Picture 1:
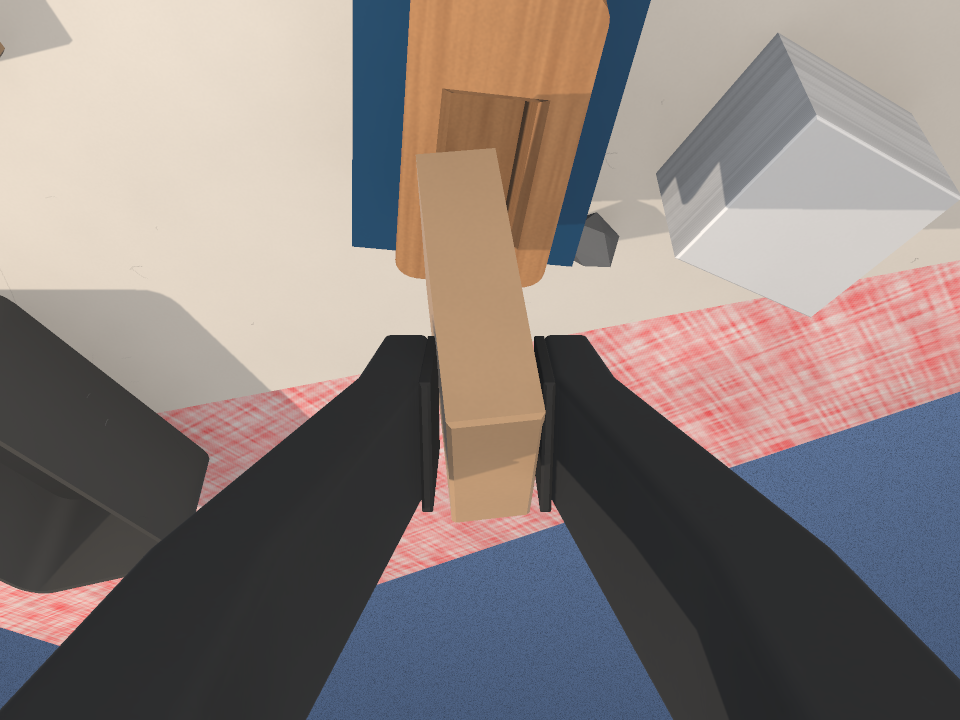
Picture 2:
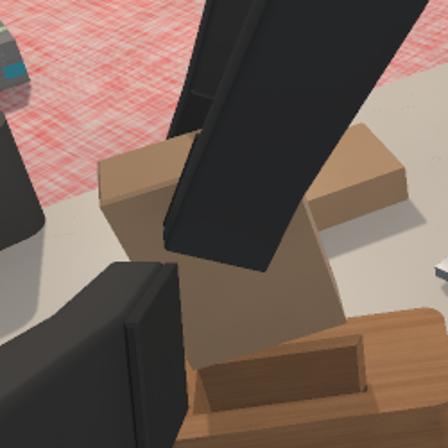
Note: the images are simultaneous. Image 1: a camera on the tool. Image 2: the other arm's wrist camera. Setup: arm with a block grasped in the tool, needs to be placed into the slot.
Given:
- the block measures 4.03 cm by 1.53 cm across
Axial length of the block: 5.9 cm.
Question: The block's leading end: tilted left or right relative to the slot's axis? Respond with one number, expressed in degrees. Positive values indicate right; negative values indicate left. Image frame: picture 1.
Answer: -7

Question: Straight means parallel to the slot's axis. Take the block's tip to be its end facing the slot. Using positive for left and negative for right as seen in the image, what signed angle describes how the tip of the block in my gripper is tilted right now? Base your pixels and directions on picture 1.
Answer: 7°

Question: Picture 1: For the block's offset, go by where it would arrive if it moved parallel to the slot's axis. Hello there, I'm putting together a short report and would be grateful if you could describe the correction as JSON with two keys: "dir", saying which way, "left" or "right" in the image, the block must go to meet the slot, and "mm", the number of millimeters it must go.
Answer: {"dir": "right", "mm": 5}

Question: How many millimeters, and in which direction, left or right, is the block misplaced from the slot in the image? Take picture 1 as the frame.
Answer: 5 mm, left

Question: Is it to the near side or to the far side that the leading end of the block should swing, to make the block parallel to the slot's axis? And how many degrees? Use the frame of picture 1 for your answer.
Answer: 7 degrees to the far side

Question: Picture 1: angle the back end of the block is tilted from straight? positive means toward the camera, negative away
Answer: -7°

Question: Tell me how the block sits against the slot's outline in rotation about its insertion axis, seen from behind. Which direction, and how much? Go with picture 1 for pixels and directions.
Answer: Counterclockwise, 7 degrees

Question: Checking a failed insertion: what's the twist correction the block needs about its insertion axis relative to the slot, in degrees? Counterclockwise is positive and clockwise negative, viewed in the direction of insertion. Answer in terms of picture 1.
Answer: -7°

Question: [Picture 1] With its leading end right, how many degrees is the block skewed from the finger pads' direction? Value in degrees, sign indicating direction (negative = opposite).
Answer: -7
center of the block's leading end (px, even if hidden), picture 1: [457, 220]
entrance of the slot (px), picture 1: [481, 188]
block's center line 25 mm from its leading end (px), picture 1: [470, 316]
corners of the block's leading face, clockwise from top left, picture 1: [419, 154], [490, 148], [487, 275], [429, 280]
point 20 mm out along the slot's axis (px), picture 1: [482, 249]
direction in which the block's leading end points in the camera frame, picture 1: [-0.12, -0.84, 0.53]
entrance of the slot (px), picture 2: [275, 373]
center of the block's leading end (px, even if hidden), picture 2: [266, 326]
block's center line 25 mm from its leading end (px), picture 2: [236, 261]
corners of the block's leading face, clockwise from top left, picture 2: [191, 329], [334, 285], [344, 323], [196, 369]
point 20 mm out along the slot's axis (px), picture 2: [260, 316]
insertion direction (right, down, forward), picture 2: [0.10, 0.76, 0.64]
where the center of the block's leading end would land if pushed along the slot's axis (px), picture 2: [275, 359]
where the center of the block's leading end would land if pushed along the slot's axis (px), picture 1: [458, 185]
